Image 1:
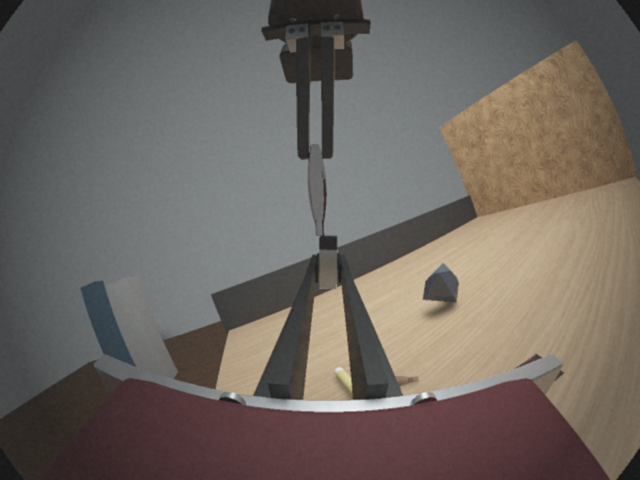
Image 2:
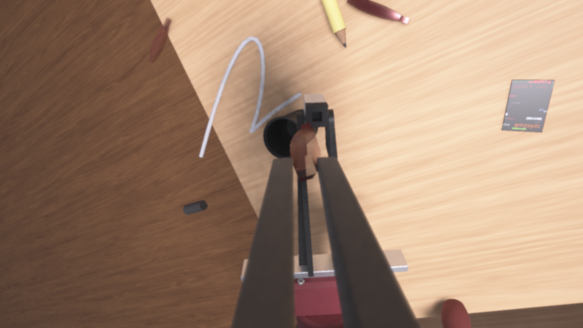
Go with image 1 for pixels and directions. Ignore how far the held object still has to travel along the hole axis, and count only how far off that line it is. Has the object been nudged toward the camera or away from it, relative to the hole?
Toward it
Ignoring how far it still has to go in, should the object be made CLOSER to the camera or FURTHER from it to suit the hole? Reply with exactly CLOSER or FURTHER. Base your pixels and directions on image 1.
FURTHER
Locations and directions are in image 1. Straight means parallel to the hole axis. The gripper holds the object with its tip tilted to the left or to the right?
The tip is tilted to the right.
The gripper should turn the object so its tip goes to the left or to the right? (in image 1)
So the tip goes to the left.
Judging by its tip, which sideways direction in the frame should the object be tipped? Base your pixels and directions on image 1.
Left
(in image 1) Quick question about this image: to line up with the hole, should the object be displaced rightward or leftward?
It should be displaced rightward.
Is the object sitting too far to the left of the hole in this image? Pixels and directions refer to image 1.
Yes
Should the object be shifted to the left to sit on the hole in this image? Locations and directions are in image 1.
No
